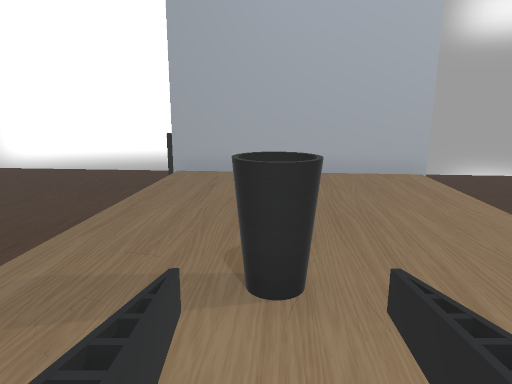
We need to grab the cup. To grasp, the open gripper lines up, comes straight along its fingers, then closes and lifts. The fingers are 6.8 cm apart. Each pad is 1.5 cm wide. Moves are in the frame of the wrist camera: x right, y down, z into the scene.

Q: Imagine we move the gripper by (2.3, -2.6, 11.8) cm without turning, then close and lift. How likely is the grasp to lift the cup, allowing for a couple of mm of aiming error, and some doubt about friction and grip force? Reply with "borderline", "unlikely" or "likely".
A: unlikely
